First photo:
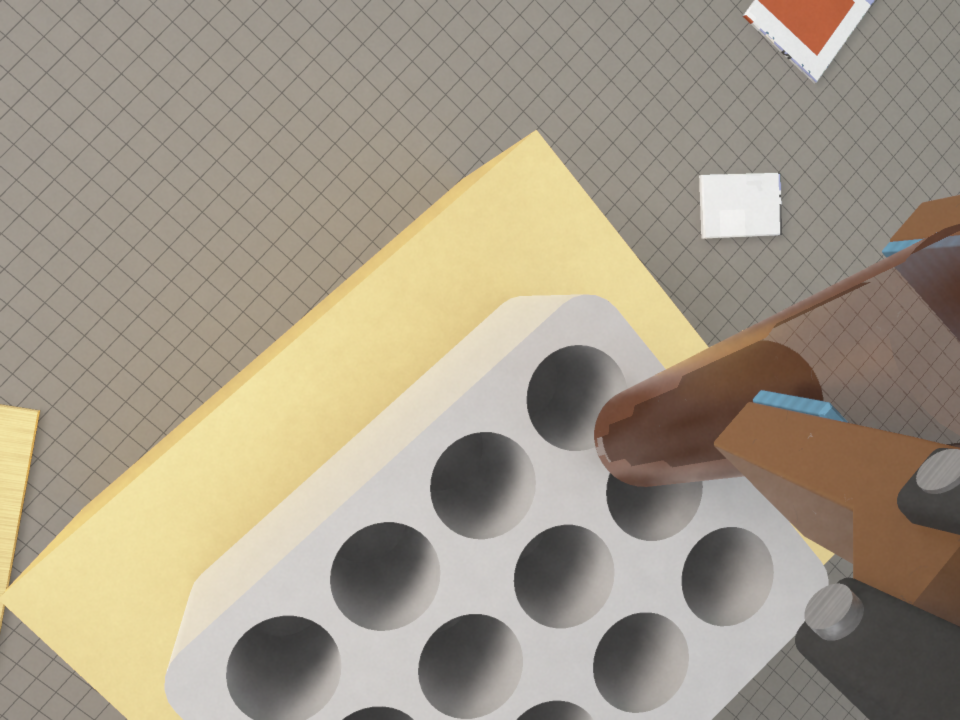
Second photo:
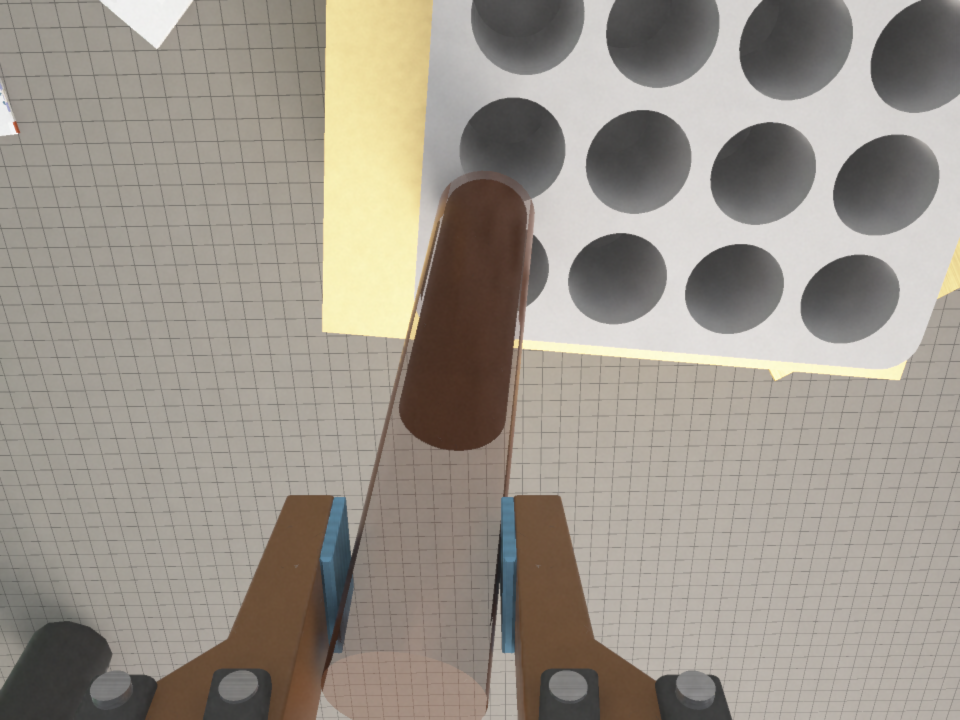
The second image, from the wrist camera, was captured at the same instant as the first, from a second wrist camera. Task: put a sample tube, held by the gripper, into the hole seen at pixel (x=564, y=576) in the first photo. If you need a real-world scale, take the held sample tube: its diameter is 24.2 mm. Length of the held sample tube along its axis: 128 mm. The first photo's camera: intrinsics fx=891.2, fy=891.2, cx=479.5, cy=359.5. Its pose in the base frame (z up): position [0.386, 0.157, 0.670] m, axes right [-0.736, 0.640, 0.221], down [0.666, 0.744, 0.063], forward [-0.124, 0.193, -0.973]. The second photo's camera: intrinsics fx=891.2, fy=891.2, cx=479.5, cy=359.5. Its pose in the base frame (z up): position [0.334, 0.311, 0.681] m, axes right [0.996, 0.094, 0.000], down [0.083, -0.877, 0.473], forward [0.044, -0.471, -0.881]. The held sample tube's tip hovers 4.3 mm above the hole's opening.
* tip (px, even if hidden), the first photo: (641, 437)
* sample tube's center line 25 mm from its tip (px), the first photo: (674, 427)
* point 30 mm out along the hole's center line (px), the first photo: (608, 618)
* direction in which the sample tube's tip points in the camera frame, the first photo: [-0.11, 0.17, 0.98]
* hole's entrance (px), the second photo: (638, 163)
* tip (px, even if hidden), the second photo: (486, 211)
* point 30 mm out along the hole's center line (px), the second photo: (660, 201)
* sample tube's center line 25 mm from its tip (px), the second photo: (476, 270)
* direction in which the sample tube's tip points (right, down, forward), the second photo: [0.10, -0.66, 0.74]
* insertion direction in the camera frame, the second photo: [0.00, -0.47, 0.88]
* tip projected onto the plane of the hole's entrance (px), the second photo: (486, 206)
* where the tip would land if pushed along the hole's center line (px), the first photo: (634, 434)

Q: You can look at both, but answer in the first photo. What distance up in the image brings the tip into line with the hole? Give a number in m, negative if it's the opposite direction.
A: -0.035

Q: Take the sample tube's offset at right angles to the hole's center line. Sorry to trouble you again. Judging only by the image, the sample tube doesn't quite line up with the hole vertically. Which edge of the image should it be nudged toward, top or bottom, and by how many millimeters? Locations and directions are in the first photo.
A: Bottom, 35 mm

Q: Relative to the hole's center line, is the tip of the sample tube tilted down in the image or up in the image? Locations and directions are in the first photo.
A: down

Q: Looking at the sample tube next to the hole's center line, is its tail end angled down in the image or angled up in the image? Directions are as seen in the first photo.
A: up

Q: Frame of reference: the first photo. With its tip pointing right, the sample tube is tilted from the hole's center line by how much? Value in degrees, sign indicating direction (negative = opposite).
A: 6

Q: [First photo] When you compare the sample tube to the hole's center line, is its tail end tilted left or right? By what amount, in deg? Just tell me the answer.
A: 6 degrees left

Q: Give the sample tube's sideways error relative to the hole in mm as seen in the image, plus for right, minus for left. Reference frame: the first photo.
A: +18 mm

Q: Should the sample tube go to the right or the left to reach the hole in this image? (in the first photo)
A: The left
